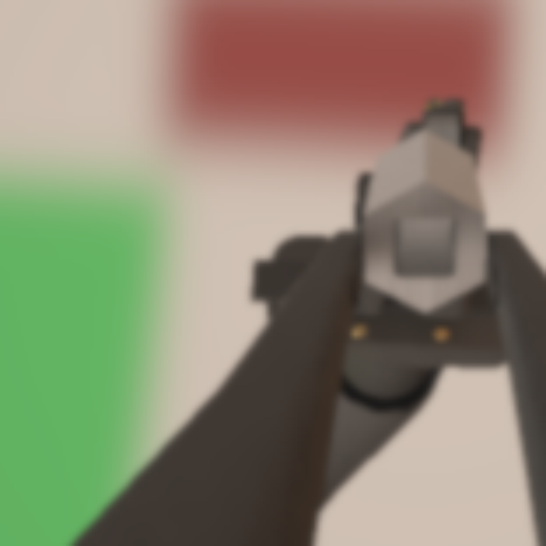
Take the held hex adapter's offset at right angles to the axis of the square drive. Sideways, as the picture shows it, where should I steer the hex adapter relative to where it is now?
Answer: Further right

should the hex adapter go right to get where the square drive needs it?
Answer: yes

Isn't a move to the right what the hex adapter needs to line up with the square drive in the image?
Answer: Yes

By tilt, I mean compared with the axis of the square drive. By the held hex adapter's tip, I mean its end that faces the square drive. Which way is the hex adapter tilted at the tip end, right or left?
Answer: Left

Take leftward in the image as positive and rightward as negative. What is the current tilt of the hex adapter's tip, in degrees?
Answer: 2°

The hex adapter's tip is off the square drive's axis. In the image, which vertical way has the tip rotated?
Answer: Up

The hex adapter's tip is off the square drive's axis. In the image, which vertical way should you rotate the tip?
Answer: Down
